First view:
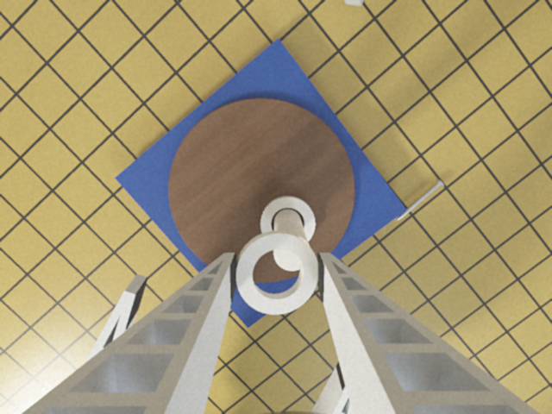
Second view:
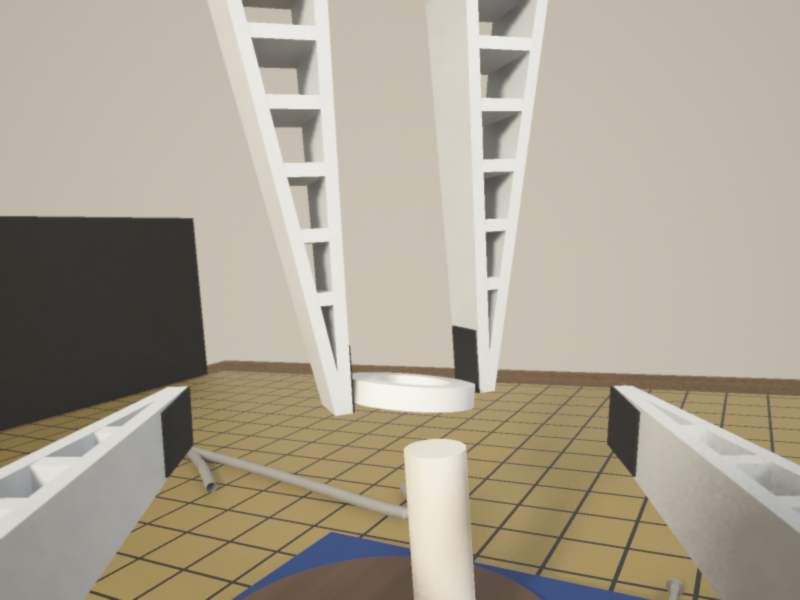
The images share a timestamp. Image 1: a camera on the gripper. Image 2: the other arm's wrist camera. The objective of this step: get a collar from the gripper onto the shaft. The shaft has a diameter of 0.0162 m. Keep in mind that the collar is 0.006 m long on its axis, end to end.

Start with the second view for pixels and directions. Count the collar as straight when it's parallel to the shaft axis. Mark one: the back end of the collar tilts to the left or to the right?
right
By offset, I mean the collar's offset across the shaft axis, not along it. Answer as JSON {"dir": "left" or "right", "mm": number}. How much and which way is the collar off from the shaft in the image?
{"dir": "left", "mm": 5.9}
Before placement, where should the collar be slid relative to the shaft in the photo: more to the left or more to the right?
It should be slid more to the right.
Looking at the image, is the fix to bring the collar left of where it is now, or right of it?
The fix is to bring it right.
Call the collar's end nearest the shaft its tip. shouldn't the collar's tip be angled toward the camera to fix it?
no
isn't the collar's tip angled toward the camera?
yes
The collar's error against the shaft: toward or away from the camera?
Toward
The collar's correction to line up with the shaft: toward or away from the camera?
Away
